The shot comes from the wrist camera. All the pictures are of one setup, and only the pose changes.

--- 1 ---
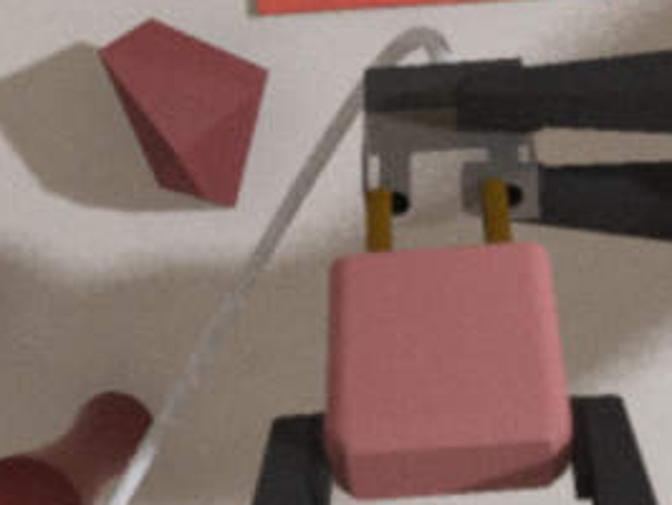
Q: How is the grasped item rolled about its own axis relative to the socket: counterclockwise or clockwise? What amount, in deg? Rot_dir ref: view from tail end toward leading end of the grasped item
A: 0.1° counterclockwise

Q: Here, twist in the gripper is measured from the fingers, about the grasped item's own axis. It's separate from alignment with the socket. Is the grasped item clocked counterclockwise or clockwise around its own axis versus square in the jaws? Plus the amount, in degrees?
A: 0.0°

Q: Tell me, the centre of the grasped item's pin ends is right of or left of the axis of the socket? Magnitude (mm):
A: 2.6 mm left

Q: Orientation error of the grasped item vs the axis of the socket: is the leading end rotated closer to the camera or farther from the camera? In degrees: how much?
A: 6.3° closer

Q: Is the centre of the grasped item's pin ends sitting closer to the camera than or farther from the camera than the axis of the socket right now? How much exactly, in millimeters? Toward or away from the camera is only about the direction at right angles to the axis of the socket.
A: 2.5 mm closer

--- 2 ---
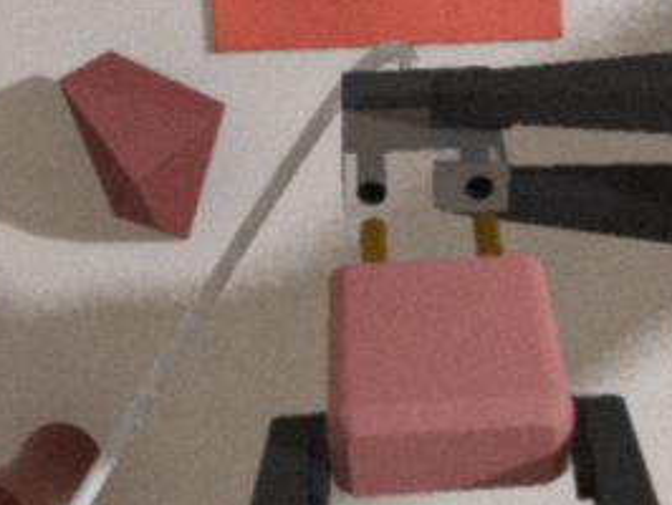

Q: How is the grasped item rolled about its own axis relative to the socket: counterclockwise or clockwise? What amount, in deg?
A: 0.0°

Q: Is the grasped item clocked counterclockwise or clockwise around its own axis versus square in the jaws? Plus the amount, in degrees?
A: 2.8° clockwise

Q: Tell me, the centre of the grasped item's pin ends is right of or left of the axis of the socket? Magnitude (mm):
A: 0.0 mm

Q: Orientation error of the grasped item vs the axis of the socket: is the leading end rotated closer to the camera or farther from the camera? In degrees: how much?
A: 0.0°

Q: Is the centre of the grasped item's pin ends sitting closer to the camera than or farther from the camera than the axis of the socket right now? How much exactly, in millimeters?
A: 0.0 mm

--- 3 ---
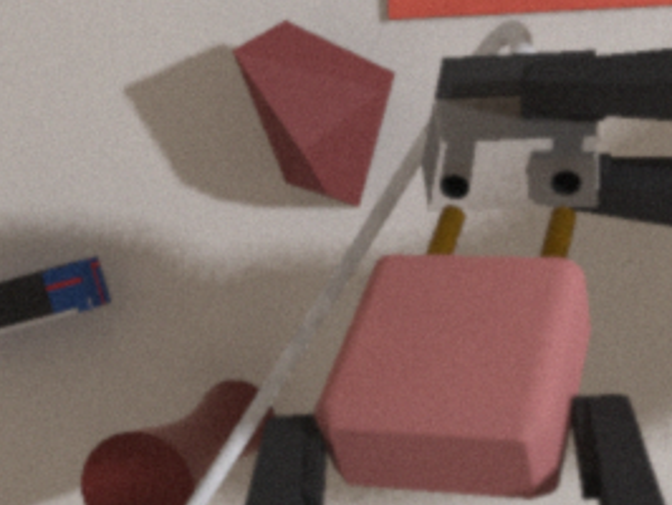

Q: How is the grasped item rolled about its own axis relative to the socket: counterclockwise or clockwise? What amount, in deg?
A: 2.7° counterclockwise

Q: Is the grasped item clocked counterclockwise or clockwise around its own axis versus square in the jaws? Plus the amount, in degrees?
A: 6.1° counterclockwise

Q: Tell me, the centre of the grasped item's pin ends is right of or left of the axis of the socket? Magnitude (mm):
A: 0.2 mm right

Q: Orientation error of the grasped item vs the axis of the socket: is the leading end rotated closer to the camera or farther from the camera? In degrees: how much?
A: 1.6° closer

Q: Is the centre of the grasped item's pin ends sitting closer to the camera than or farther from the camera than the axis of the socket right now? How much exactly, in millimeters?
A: 2.1 mm farther

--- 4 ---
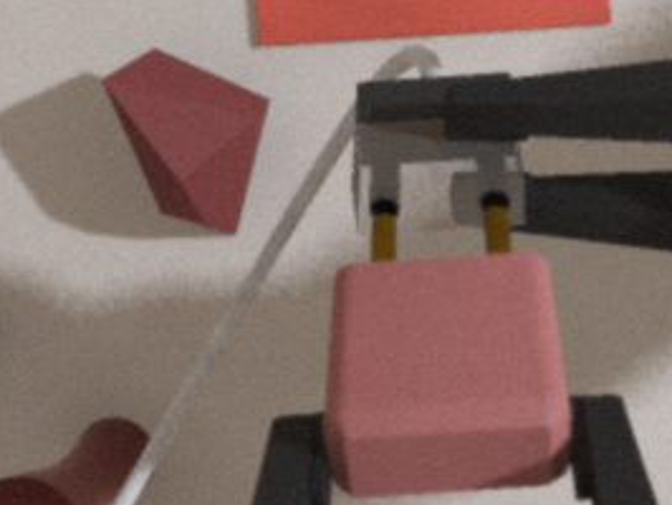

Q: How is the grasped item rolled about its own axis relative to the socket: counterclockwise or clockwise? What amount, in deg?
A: 0.0°

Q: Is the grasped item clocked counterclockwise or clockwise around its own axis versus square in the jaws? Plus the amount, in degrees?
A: 0.0°

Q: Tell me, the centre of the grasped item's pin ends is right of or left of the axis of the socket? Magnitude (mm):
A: 0.0 mm

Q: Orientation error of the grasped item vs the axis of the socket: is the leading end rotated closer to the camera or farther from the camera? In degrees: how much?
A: 0.0°

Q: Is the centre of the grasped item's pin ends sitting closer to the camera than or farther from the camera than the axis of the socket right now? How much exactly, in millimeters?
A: 0.0 mm

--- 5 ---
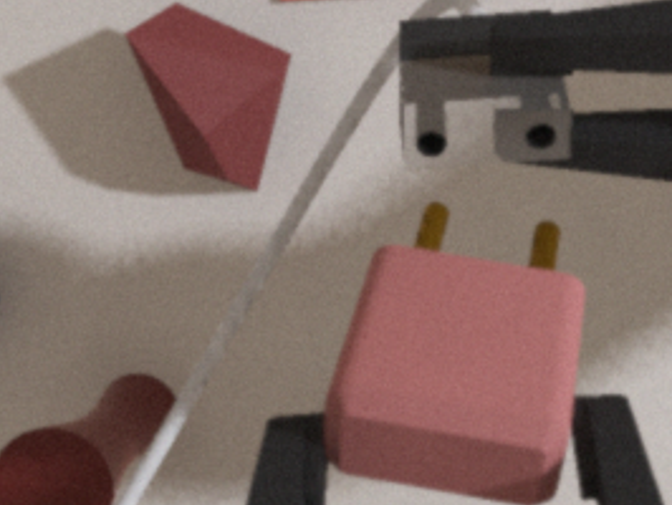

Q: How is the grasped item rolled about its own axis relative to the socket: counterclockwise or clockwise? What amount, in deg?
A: 8.7° clockwise

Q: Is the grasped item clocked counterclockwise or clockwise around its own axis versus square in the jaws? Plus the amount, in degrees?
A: 8.6° clockwise

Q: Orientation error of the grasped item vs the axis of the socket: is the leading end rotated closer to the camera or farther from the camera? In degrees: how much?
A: 2.4° farther

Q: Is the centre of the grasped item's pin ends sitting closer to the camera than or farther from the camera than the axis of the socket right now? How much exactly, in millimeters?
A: 7.0 mm farther

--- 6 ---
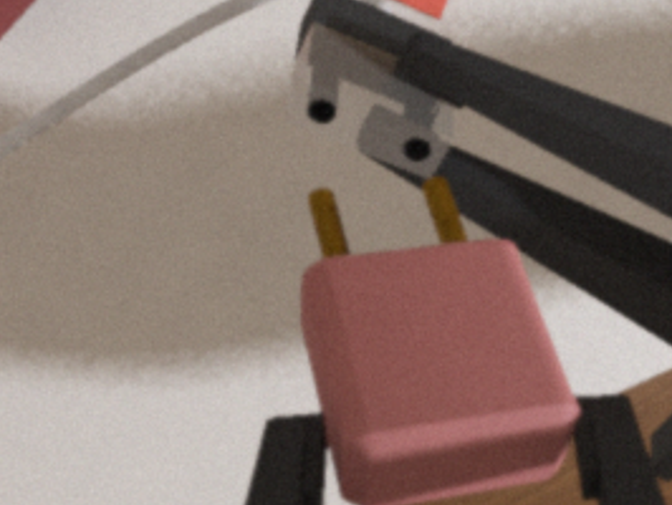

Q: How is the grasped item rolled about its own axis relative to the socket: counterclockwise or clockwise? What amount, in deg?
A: 21.0° counterclockwise

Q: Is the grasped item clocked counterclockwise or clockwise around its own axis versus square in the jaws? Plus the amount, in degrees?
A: 9.9° clockwise

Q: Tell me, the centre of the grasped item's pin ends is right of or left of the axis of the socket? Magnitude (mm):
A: 2.0 mm right

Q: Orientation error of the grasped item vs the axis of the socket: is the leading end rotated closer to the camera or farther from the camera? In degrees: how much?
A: 7.0° closer

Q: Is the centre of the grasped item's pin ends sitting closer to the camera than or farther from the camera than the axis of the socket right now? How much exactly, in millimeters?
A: 6.2 mm closer

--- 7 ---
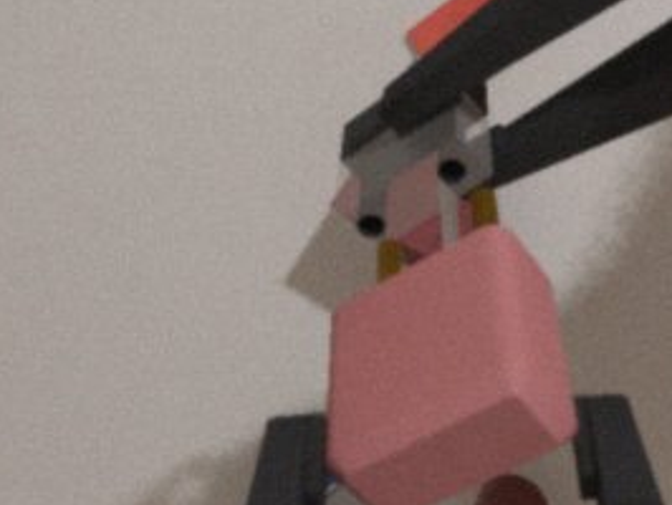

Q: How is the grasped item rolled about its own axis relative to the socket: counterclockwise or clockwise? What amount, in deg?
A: 5.7° clockwise

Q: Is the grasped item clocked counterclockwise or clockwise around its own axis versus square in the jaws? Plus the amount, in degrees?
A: 29.4° counterclockwise

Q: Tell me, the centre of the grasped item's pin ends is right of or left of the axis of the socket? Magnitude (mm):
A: 4.4 mm right

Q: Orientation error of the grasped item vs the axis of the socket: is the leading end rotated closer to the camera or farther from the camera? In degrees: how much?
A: 0.7° closer

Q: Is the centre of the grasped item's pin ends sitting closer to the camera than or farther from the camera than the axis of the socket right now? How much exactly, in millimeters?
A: 4.1 mm closer

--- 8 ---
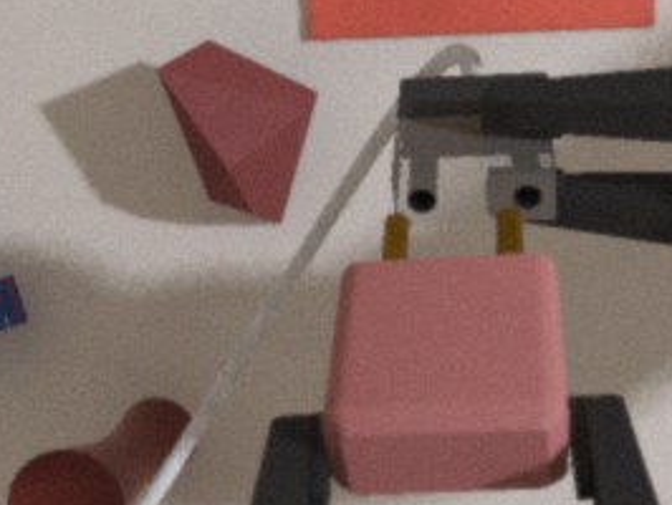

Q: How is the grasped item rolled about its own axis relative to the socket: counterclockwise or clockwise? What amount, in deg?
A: 0.9° counterclockwise

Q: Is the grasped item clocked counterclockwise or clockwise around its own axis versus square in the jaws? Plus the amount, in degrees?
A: 0.9° counterclockwise

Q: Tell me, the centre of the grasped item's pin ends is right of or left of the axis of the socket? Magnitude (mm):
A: 3.7 mm left

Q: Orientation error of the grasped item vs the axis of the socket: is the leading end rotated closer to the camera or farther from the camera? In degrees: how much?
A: 0.0°

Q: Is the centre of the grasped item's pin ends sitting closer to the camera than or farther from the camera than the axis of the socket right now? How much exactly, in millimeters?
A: 4.6 mm closer
